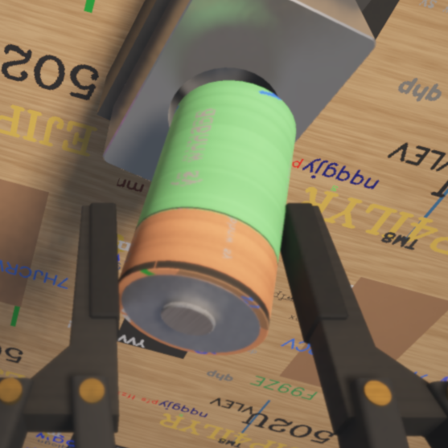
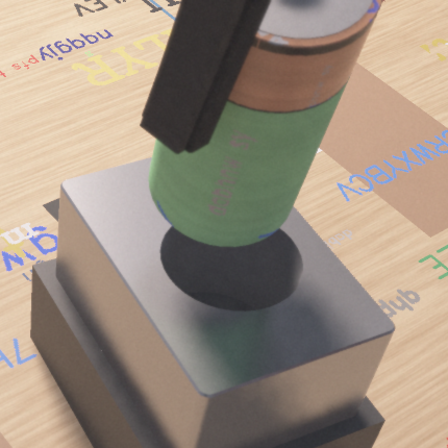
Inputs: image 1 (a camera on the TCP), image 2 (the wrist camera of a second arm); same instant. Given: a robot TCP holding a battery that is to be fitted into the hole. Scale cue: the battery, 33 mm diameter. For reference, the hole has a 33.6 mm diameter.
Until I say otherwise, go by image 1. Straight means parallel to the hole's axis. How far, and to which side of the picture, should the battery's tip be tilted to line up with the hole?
11° to the left
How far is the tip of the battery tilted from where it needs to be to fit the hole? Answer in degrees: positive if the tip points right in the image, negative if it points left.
+11°
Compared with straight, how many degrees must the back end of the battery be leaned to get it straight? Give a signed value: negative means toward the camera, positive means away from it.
-7°
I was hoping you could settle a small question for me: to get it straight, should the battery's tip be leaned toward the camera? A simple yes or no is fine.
No
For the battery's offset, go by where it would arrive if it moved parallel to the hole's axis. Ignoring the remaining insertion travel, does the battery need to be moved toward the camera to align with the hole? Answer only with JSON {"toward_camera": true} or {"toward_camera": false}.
{"toward_camera": false}
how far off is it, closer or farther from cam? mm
closer, 7 mm
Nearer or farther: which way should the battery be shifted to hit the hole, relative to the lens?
Farther
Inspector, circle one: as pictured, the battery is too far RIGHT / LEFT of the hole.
Right
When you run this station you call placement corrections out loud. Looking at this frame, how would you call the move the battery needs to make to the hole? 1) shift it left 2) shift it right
1
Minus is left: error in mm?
2 mm
